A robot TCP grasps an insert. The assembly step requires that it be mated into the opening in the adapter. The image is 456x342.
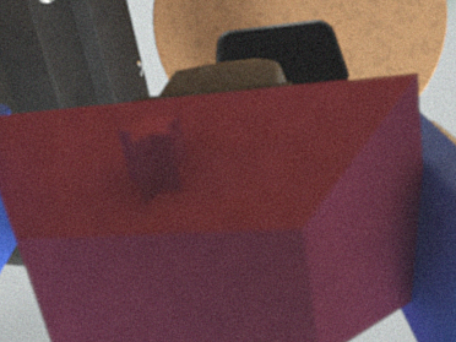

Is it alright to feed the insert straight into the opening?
Not yet. Tilt the insert's back end 2.5° away from the viewer, pivoting on its tip. Shift the insert 8.6 mm to the right and 6.4 mm toward the viewer. Then guide it straight in.

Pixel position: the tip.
(233,77)

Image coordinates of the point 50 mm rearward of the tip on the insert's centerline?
(191,213)

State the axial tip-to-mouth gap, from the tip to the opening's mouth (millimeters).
1.8 mm

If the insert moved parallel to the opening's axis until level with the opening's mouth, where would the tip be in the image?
(234,74)

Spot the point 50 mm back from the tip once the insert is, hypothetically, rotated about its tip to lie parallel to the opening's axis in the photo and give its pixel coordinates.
(179,223)

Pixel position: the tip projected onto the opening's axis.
(276,62)

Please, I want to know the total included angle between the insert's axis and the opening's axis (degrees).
2.8°

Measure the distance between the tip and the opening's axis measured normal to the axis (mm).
10.7 mm
